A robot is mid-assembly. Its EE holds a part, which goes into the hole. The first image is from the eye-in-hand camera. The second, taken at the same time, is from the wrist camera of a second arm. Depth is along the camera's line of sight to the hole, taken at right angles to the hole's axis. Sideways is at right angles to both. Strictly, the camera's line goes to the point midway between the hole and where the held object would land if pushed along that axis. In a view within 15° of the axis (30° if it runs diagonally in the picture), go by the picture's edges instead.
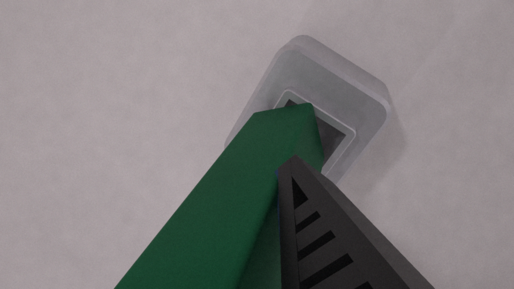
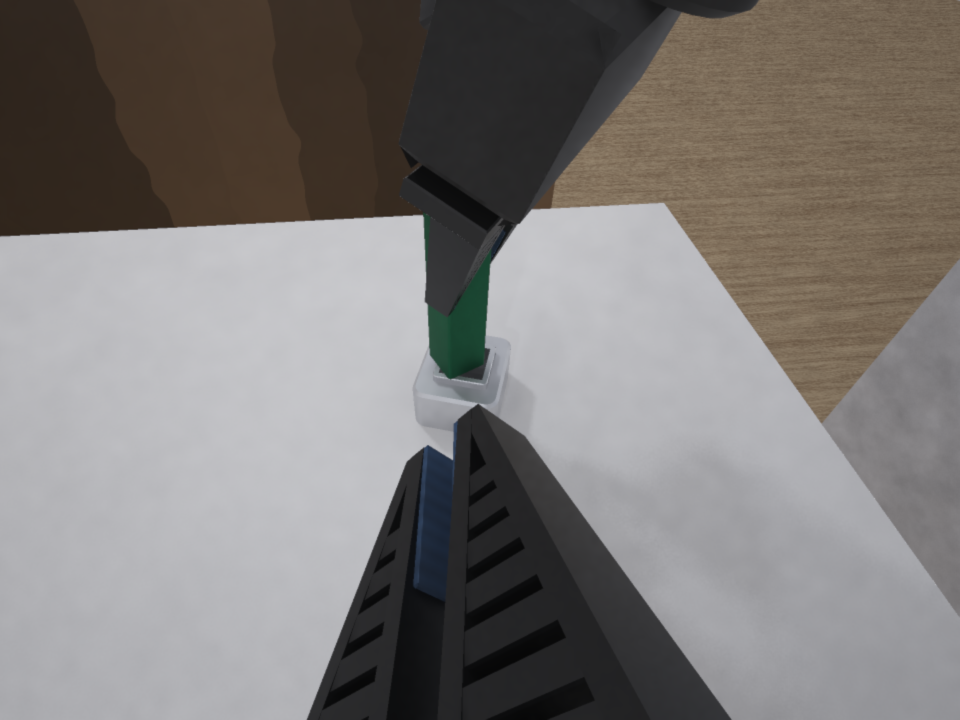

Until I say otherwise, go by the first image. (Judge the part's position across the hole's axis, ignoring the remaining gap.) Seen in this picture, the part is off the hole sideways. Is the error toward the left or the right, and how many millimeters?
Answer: Toward the left, 4.2 mm

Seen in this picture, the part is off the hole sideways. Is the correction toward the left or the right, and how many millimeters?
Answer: Toward the right, 4.2 mm

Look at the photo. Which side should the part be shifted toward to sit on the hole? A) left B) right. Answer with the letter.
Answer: B

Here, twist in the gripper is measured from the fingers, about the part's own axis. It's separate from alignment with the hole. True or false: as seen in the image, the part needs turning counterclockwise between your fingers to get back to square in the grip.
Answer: True

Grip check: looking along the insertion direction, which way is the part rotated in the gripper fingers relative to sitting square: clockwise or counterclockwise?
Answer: Clockwise
